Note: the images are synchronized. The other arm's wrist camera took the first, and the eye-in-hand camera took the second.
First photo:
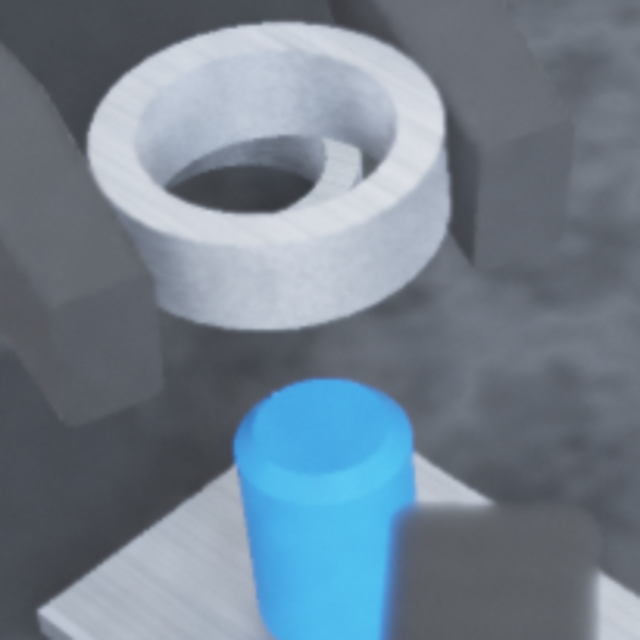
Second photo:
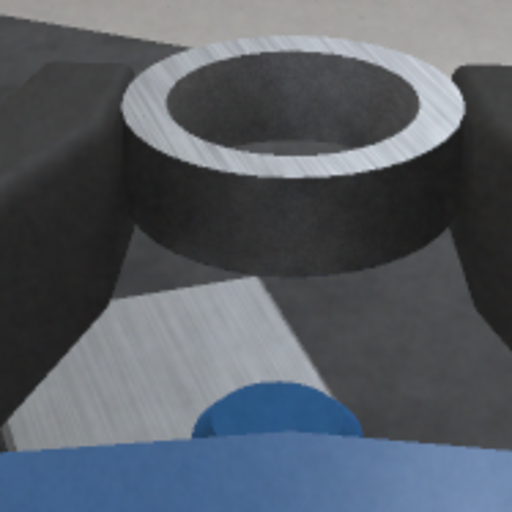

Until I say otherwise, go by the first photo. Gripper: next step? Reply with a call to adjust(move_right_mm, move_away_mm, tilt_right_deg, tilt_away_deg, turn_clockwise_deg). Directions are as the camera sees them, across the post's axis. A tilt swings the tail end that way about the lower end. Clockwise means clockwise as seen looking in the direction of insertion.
adjust(1.6, -0.6, 0, 0, 0)
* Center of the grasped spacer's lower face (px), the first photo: (277, 215)
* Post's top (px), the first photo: (321, 426)
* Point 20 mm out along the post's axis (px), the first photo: (302, 266)
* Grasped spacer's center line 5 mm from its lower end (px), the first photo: (271, 171)
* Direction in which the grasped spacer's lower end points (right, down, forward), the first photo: [0.02, 0.69, 0.73]
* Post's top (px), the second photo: (277, 418)
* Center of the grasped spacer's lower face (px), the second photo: (292, 194)
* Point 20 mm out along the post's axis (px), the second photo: (277, 242)
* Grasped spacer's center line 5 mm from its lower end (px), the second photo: (292, 145)
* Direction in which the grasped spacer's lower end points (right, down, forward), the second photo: [0.00, 0.92, 0.40]
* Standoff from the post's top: 25.7 mm
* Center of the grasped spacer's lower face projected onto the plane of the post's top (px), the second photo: (290, 425)
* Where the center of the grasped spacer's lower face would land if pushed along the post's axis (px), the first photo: (303, 423)
